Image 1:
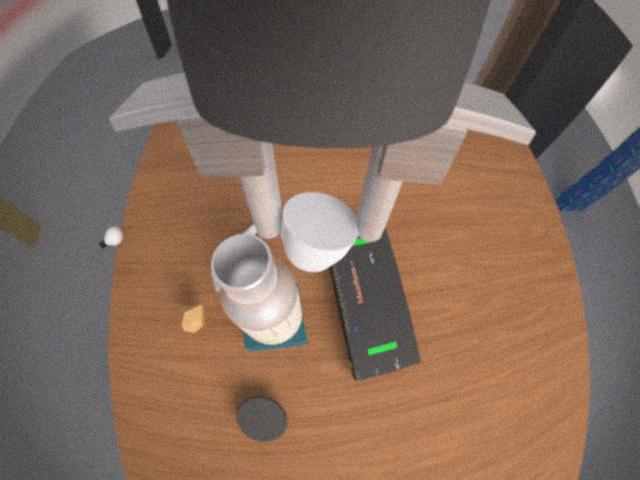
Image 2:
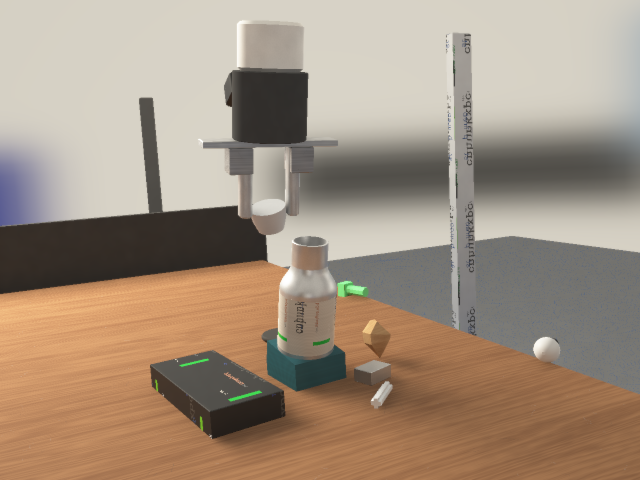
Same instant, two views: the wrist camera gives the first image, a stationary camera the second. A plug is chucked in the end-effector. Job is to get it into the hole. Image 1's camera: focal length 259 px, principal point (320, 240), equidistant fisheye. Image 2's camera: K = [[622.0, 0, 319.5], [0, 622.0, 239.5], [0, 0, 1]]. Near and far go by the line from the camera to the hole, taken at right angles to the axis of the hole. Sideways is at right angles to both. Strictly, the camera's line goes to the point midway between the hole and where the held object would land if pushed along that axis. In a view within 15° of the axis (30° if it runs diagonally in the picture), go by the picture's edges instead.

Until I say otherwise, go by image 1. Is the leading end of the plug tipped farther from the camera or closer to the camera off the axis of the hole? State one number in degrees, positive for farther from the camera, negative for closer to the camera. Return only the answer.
-2.5
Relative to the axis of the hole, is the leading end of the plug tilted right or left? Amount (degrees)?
16.2° left
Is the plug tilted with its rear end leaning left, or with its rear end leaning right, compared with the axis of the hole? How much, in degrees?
16.2° right
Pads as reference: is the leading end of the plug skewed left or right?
left
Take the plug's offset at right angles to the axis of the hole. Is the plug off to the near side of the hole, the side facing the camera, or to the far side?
near
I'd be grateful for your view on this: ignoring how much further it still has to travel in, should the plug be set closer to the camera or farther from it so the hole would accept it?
farther
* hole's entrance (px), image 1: (240, 260)
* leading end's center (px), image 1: (309, 250)
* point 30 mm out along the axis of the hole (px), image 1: (225, 231)
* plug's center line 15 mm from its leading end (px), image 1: (317, 231)
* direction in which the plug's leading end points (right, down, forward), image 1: [-0.26, 0.62, 0.74]
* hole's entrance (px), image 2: (310, 240)
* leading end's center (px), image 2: (271, 228)
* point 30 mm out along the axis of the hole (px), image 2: (311, 212)
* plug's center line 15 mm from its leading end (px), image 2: (268, 215)
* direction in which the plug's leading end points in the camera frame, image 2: [0.13, 0.86, 0.49]
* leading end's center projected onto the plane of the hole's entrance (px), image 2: (271, 243)
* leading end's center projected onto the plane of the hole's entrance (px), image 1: (310, 263)
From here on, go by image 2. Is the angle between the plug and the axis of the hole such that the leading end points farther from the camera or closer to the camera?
farther
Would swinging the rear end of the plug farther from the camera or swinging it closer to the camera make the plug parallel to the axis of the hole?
farther
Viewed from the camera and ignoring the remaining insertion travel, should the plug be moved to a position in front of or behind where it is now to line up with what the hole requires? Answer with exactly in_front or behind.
behind
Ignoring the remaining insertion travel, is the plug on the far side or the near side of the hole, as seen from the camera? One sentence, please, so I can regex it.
It is on the near side.
